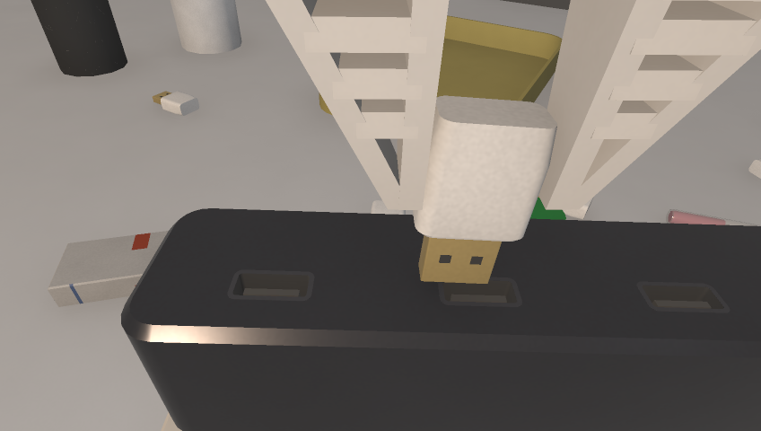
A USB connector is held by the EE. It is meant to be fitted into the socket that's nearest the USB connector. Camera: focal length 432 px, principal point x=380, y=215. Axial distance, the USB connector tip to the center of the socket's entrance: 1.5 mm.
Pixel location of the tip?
x=452, y=274
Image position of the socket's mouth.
x=479, y=291
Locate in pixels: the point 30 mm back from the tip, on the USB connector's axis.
x=492, y=118
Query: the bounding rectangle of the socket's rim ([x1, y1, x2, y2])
[442, 279, 517, 303]
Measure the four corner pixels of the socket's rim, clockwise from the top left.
x=442, y=279, x=511, y=281, x=517, y=303, x=445, y=301
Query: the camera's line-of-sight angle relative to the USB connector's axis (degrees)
47 degrees
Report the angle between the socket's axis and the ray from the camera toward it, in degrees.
44 degrees
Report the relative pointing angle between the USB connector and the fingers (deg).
4 degrees
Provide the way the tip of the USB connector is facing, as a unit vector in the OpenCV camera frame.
[-0.08, 0.79, 0.60]
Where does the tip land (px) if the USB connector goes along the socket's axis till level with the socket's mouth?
x=451, y=280
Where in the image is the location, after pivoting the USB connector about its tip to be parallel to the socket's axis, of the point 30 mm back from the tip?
x=483, y=120
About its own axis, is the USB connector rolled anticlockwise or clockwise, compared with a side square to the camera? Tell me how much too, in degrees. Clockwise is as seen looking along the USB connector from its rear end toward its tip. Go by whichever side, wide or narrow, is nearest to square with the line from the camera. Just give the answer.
Anticlockwise, 19 degrees
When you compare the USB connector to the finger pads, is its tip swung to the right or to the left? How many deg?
Left, 4 degrees
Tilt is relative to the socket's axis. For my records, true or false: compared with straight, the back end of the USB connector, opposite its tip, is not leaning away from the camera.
False
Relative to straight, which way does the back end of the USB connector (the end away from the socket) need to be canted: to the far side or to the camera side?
Camera side
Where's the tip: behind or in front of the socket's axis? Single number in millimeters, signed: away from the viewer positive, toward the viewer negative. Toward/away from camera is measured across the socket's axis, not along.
0.9
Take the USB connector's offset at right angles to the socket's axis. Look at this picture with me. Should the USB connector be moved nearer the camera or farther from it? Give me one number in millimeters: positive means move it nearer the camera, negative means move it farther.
+0.9 mm
